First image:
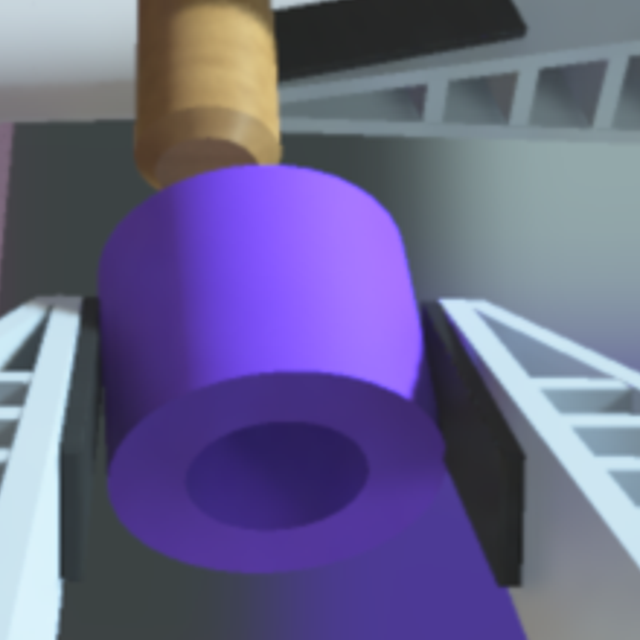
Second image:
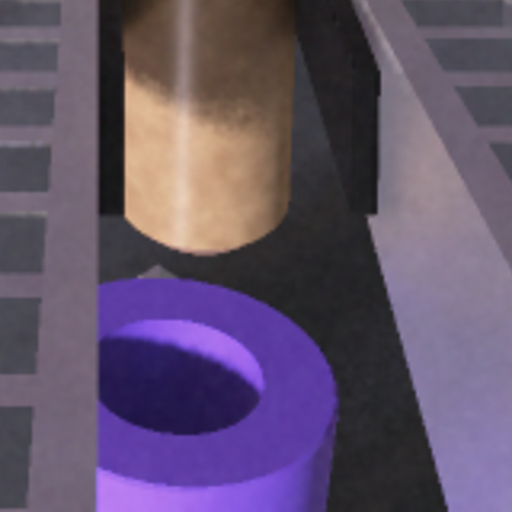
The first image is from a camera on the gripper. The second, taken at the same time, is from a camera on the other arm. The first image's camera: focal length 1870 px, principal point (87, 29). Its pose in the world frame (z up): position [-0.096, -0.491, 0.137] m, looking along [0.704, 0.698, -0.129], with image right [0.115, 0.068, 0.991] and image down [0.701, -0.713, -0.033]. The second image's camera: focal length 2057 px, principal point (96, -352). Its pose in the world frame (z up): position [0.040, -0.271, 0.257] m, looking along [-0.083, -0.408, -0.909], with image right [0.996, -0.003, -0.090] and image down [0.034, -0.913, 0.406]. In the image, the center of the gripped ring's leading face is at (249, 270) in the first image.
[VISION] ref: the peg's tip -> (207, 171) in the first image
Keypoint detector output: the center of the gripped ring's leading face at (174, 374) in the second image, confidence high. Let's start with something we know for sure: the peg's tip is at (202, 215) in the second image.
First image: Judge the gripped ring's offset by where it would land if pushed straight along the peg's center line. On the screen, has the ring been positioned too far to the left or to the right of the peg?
It has been positioned too far to the right.
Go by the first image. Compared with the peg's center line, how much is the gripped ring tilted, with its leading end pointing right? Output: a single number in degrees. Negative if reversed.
-4
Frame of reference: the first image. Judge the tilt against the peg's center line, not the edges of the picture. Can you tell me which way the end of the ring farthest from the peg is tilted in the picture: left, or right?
Right
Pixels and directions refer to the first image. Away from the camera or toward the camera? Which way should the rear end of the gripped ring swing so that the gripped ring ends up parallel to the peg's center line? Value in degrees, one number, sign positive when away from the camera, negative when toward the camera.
4
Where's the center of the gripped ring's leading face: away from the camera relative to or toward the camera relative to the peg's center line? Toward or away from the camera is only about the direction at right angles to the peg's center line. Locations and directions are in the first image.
Toward
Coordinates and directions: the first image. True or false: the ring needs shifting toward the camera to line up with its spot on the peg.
False
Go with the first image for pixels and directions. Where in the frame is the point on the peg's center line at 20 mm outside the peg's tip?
(210, 352)
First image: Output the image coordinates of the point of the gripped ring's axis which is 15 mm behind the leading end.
(268, 411)
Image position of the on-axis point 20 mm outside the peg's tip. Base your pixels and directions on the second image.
(197, 413)
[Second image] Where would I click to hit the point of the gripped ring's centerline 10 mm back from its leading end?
(164, 477)
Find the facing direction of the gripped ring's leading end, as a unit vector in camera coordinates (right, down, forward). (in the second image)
[0.07, -0.95, -0.31]
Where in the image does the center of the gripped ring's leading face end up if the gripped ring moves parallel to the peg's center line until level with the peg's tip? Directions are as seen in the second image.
(177, 242)
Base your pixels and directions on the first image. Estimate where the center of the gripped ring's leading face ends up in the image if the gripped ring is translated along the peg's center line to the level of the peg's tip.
(245, 156)
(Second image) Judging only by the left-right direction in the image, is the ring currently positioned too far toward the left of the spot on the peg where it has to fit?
Yes
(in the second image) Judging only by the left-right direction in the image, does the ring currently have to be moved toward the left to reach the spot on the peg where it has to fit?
No
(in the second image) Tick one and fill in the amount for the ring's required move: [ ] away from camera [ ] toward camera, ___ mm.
Away from camera, 3.5 mm
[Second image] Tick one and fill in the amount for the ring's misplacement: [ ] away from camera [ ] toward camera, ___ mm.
Toward camera, 3.5 mm
